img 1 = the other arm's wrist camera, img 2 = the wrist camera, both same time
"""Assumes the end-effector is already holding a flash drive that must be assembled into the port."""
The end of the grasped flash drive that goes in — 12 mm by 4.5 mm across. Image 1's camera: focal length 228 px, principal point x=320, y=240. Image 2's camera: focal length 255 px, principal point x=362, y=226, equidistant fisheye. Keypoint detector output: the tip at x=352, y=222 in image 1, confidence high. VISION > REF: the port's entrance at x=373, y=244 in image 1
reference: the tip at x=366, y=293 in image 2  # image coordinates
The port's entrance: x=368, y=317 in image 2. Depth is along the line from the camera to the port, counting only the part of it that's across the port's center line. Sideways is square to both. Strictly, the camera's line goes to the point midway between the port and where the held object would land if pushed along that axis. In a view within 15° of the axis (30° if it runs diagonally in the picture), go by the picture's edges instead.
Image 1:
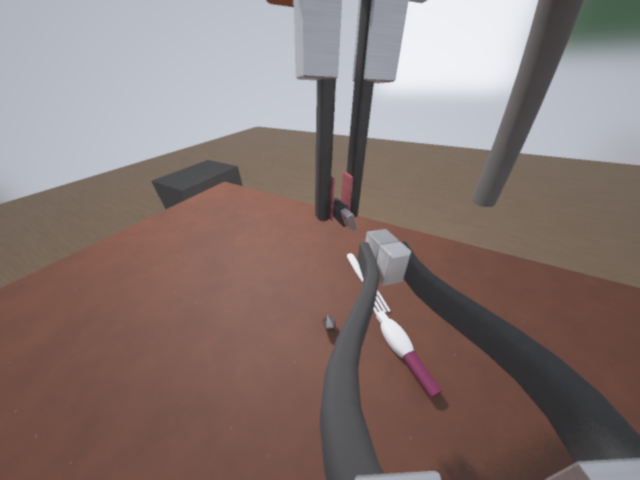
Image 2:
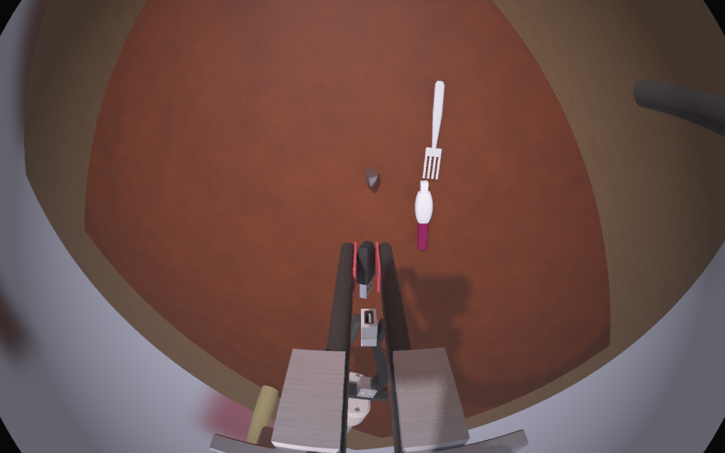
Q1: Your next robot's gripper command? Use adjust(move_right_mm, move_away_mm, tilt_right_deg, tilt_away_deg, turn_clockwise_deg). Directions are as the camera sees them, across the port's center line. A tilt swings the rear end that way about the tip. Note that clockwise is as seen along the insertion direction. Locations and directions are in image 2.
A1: adjust(2.2, 2.1, 0, -4, -22)

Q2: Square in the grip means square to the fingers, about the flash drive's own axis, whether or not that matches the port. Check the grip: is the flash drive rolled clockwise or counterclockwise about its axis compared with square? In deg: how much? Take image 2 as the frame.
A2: Clockwise, 22 degrees
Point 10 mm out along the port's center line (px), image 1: x=365, y=236
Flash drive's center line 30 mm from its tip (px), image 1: x=335, y=208
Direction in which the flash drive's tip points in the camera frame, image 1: [0.31, 0.44, -0.84]
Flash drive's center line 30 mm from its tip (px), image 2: x=366, y=253
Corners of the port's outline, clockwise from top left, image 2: x=365, y=311, x=371, y=311, x=372, y=323, x=365, y=323
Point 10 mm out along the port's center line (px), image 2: x=369, y=307
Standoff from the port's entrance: 0.025 m
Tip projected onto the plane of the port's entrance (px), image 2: x=365, y=319
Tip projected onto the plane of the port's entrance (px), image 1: x=370, y=242
